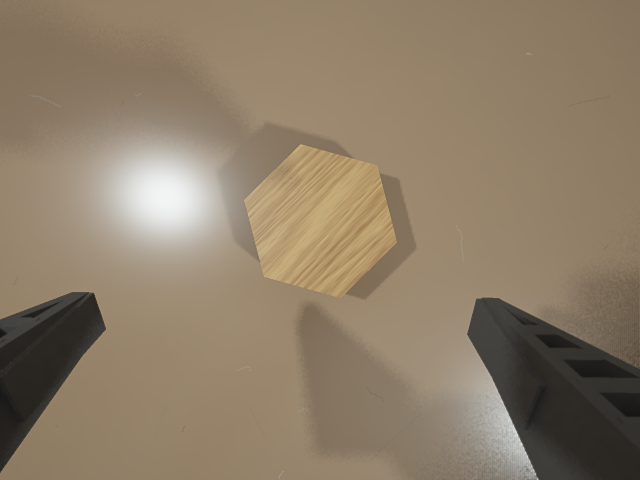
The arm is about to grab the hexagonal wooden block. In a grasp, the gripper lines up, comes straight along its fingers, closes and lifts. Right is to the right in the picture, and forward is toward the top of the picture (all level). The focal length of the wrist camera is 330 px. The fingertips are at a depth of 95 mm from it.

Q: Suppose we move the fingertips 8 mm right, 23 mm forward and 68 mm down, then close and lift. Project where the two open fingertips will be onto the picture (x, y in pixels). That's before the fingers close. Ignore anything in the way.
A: (208, 233) and (425, 236)

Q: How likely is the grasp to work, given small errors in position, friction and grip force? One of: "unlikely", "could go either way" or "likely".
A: unlikely

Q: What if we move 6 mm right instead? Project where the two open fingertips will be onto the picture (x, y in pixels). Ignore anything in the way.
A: (120, 312) and (490, 317)

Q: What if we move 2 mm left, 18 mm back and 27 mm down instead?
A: (144, 342) and (432, 347)

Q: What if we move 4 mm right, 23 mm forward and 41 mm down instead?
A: (175, 233) and (434, 237)

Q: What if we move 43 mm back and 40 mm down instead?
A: (165, 395) and (426, 399)
